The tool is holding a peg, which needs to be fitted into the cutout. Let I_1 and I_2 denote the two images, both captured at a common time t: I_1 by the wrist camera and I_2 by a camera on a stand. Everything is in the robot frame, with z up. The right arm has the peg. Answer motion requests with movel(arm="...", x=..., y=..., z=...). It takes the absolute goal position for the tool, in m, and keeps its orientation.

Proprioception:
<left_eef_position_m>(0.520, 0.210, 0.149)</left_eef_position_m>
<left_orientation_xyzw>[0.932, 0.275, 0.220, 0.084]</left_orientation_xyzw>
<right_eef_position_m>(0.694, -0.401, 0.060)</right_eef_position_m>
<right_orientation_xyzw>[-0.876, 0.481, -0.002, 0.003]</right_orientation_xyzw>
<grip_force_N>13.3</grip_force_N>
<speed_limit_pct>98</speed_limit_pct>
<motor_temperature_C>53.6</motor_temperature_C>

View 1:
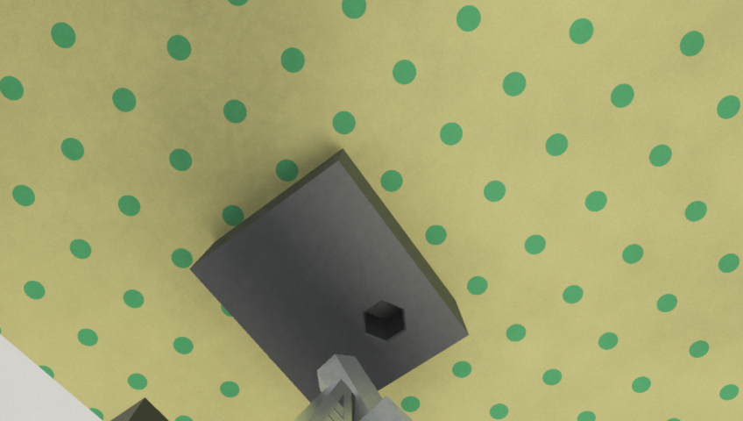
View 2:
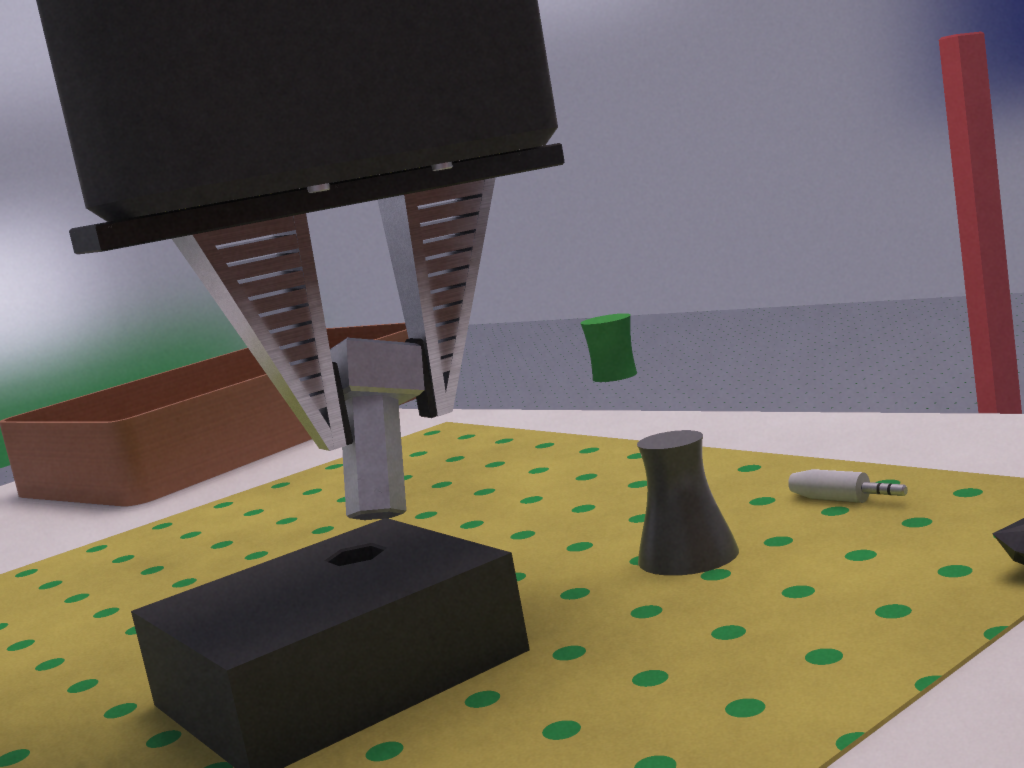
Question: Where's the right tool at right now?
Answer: (0.694, -0.401, 0.060)

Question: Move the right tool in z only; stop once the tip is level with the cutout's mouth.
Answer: movel(arm="right", x=0.694, y=-0.401, z=0.046)
